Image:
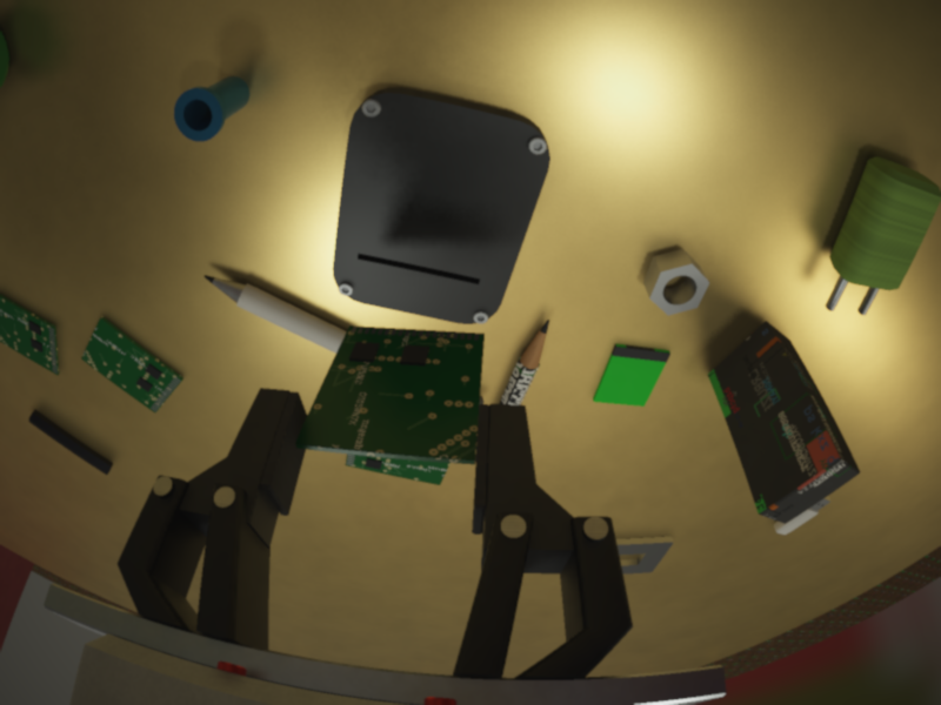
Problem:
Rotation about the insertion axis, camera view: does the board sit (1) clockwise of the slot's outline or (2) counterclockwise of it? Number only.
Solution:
2
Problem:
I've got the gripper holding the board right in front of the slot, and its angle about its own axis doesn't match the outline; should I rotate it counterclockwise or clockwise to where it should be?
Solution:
Rotate it 12° clockwise.
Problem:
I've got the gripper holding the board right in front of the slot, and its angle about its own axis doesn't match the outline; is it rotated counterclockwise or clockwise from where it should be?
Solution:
It's rotated 12° counterclockwise from where it should be.
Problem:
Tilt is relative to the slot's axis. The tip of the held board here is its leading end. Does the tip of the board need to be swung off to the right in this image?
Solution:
No.
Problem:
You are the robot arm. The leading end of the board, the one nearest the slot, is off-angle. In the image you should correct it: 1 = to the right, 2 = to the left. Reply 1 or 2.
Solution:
2
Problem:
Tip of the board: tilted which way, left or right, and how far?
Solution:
3° to the right
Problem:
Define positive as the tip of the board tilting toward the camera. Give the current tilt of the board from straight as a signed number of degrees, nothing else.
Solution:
-7
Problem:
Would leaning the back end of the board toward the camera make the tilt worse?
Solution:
Yes
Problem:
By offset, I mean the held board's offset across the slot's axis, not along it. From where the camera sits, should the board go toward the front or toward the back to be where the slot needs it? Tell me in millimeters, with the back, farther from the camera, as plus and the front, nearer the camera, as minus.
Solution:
-4.7 mm
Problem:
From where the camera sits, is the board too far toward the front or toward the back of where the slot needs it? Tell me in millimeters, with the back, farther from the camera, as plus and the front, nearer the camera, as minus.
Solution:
+4.7 mm
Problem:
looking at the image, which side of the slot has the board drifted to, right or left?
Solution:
right
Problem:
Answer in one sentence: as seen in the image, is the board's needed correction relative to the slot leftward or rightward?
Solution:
Its needed correction is leftward.
